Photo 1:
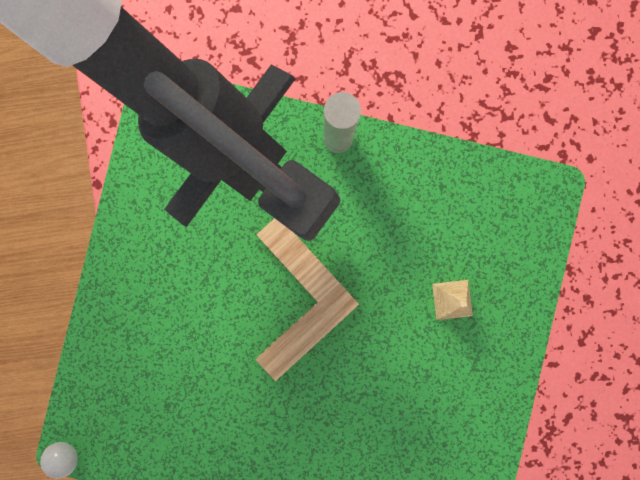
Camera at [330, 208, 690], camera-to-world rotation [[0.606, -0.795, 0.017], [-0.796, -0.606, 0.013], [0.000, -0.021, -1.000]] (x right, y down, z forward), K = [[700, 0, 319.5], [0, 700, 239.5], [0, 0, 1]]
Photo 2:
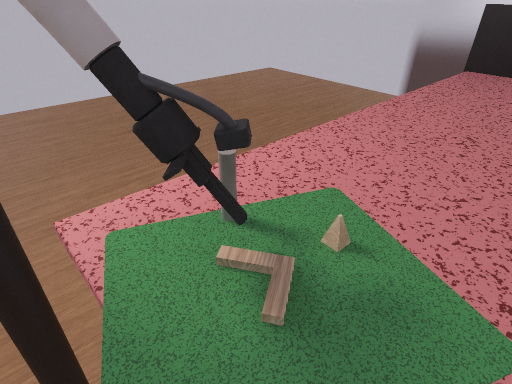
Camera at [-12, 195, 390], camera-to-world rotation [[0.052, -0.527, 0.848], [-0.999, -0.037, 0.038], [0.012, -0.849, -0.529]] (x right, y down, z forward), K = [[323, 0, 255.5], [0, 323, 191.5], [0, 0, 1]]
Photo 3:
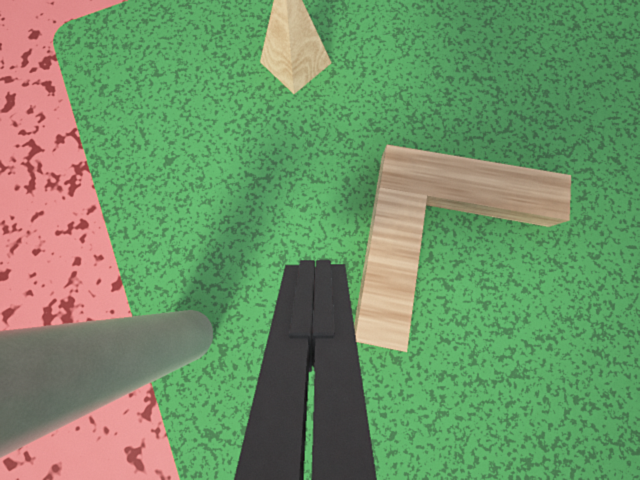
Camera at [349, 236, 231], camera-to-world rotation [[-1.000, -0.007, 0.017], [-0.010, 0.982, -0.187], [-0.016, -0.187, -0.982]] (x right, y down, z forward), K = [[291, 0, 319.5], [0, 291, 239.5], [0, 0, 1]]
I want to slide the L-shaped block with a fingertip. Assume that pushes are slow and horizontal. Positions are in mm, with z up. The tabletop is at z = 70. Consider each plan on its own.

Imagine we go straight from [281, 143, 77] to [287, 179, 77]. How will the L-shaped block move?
It slides along with almost no turn.

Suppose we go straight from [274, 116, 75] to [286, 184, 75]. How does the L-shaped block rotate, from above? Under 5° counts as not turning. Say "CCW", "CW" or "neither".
neither

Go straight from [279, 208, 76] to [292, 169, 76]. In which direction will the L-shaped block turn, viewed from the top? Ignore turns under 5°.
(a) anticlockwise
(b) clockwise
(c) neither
a

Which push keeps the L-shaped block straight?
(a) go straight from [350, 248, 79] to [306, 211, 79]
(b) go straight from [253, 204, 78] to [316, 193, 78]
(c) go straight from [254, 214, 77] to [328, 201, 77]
(b)

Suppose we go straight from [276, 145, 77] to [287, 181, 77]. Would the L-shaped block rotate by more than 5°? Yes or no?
No

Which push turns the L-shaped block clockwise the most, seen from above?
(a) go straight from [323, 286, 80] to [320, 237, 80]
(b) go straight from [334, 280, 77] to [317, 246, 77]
(a)

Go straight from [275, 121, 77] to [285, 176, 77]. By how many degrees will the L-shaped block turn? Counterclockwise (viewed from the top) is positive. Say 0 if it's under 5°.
0
